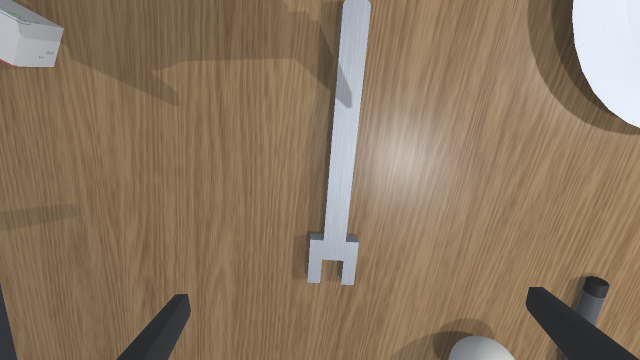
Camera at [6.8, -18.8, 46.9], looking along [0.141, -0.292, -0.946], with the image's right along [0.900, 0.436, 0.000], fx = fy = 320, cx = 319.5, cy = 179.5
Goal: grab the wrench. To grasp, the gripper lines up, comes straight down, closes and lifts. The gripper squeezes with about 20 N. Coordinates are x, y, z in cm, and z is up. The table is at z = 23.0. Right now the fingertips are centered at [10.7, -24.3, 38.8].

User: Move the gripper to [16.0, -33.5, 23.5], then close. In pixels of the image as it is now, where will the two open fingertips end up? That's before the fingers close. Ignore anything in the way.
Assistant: [281, 281] and [401, 279]

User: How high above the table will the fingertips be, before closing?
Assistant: 0.5 cm

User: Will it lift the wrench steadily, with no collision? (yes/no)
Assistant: no
